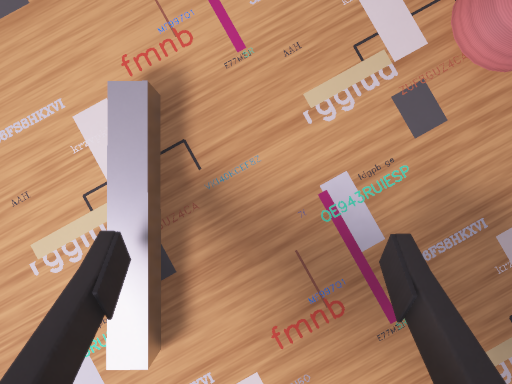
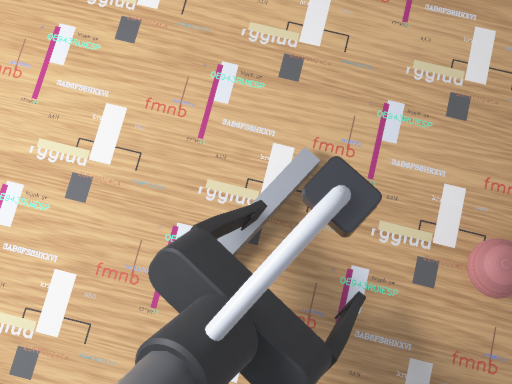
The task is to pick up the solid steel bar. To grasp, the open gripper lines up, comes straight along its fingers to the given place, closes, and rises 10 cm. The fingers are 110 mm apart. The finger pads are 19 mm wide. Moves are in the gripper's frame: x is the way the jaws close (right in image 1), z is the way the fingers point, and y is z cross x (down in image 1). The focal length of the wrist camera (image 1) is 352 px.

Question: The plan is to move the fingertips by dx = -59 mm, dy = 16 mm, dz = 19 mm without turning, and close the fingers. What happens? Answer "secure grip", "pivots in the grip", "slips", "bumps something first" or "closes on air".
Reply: secure grip

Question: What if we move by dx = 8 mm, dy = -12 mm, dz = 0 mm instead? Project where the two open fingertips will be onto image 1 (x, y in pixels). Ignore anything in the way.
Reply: [140, 227] and [412, 230]

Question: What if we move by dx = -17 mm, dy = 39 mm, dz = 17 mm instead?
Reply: [120, 265] and [325, 267]

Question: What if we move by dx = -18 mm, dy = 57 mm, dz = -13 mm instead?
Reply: [110, 334] and [326, 336]
